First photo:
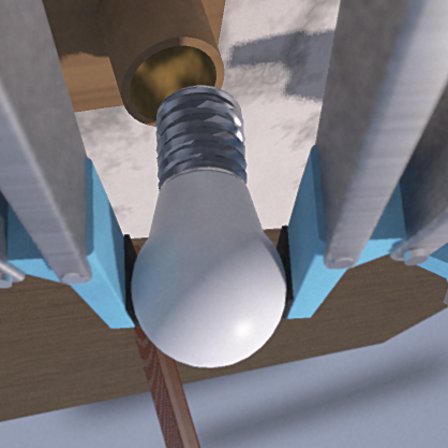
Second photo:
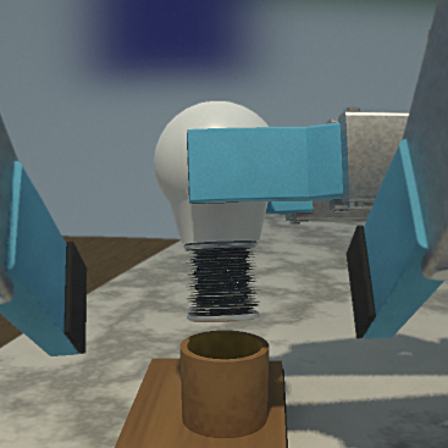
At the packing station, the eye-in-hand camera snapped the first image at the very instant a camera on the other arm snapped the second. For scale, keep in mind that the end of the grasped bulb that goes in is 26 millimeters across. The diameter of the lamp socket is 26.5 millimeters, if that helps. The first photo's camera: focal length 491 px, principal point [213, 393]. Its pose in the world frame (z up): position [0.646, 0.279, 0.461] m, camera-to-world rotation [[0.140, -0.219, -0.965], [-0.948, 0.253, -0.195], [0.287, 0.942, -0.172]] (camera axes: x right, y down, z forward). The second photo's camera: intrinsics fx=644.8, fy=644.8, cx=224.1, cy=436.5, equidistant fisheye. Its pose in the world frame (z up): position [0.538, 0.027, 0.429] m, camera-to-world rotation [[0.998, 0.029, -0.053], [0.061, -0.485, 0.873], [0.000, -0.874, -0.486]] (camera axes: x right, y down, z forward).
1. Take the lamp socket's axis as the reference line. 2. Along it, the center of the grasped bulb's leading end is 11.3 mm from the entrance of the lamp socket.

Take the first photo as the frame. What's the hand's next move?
Swing the grasped bulb's rear end 14° to the right, pivoting on its leading end. Shift the grasped bulb 4.4 mm to the left and 1.5 mm nearer to the camera. Then push it straight in.
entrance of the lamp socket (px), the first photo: [173, 86]
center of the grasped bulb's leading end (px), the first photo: [199, 116]
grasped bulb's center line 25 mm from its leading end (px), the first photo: [203, 195]
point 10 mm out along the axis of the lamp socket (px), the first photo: [182, 115]
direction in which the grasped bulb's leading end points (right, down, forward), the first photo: [-0.05, -0.99, 0.16]
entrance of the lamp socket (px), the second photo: [224, 345]
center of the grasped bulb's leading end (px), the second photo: [223, 318]
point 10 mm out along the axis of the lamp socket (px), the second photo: [224, 318]
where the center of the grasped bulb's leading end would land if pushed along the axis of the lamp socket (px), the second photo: [223, 349]
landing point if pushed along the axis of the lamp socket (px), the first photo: [188, 84]
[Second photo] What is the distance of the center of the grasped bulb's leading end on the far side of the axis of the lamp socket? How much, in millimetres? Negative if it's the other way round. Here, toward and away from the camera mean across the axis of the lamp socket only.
-4.6
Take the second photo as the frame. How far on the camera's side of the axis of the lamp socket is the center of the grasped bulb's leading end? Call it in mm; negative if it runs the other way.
4.6
